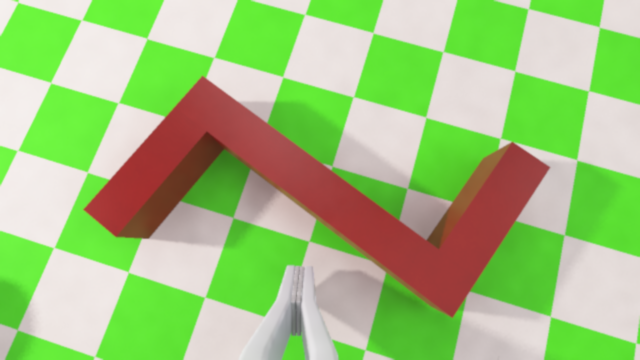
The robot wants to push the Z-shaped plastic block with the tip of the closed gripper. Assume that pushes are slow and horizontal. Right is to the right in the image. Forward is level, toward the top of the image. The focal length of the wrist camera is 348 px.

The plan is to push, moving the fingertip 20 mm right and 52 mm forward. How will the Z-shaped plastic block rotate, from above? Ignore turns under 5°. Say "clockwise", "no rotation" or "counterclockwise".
counterclockwise

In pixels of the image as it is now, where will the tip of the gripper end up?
[341, 175]

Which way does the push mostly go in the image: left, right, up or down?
up

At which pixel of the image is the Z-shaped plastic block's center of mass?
[319, 193]

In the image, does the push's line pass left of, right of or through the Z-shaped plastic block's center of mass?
Right of it

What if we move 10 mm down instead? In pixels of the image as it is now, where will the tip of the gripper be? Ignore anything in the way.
[301, 280]

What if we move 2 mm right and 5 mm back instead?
[303, 292]

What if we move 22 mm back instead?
[299, 330]
